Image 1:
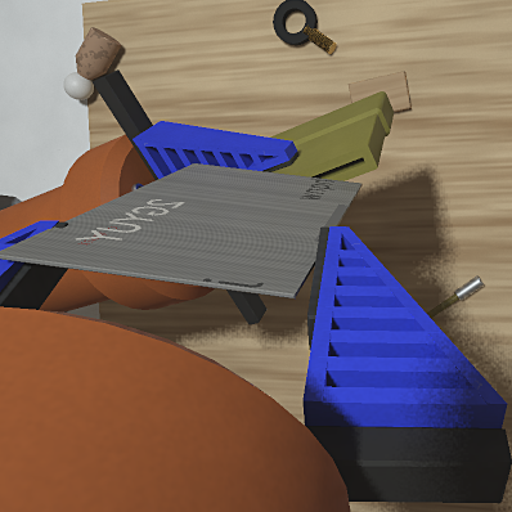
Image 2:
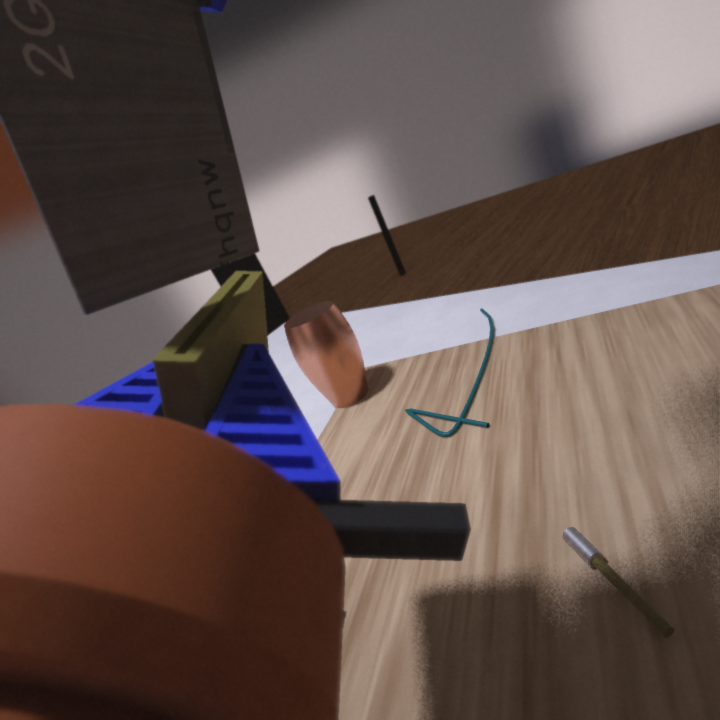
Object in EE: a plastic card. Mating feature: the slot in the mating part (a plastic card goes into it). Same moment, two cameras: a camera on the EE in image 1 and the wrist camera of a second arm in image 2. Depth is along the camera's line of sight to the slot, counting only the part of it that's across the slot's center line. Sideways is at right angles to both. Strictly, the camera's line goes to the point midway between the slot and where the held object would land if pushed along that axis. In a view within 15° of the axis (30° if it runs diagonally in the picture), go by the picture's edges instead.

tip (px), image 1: [277, 174]
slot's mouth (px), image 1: [288, 189]
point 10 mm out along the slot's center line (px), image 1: [281, 202]
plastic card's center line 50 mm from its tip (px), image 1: [218, 218]
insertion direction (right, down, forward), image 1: [0.08, -0.47, 0.88]
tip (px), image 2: [188, 277]
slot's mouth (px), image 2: [220, 305]
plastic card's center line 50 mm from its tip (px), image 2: [112, 40]
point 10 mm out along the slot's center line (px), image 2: [215, 266]
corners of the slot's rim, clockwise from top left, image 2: [243, 274], [250, 274], [185, 353], [174, 353]
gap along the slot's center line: 6 mm
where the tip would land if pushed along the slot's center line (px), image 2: [192, 302]
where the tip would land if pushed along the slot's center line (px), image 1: [282, 166]
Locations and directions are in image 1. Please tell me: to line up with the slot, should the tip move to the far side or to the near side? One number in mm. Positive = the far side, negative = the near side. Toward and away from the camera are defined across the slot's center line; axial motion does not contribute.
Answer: 6
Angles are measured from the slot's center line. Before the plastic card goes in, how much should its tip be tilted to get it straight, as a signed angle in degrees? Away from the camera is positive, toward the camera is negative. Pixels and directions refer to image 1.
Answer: -8°
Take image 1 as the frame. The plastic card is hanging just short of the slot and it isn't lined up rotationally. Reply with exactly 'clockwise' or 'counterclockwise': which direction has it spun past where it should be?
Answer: clockwise
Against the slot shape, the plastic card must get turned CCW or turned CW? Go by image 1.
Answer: CCW
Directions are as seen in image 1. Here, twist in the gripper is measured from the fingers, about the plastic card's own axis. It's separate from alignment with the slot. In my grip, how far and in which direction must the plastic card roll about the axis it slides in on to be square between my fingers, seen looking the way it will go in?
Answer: 4° counterclockwise
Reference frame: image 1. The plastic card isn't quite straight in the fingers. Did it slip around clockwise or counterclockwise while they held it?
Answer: It slipped around clockwise, 4 degrees.
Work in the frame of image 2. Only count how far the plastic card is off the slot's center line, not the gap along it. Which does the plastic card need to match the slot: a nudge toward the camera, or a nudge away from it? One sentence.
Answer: It needs a nudge toward the camera.
